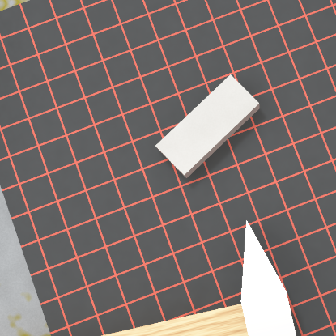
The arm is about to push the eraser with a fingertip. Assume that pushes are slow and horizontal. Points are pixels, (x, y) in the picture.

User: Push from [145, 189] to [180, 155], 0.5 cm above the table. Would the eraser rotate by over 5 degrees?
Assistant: No
